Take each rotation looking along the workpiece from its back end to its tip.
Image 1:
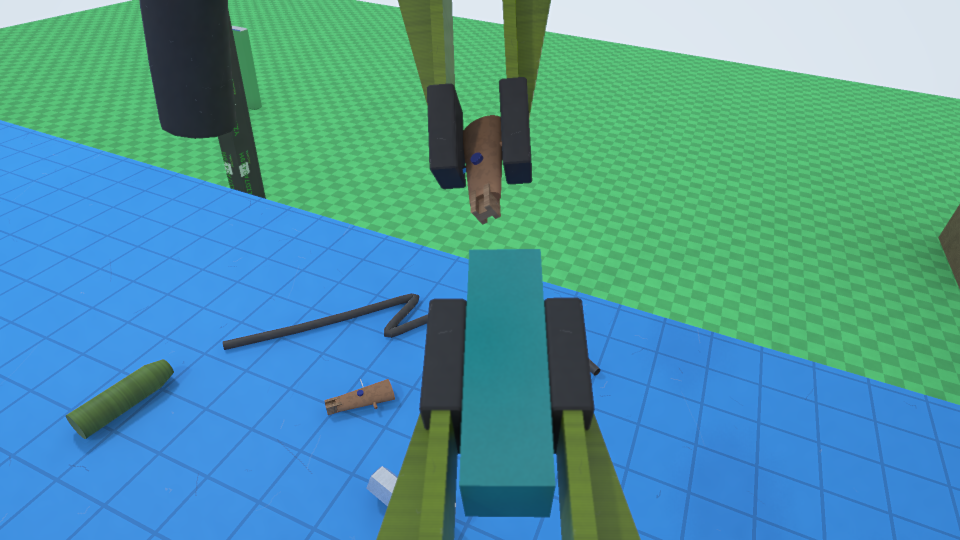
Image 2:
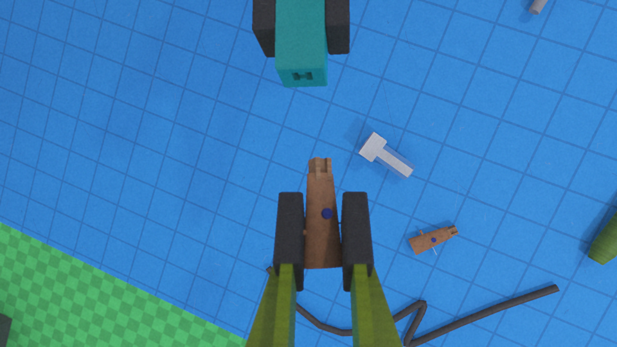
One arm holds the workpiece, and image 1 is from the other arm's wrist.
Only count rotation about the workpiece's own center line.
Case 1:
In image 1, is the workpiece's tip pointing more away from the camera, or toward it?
Toward

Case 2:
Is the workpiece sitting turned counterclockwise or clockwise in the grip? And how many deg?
Clockwise, 26 degrees

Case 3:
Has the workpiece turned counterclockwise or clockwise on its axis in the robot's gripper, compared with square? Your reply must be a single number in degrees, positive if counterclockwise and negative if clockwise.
-26
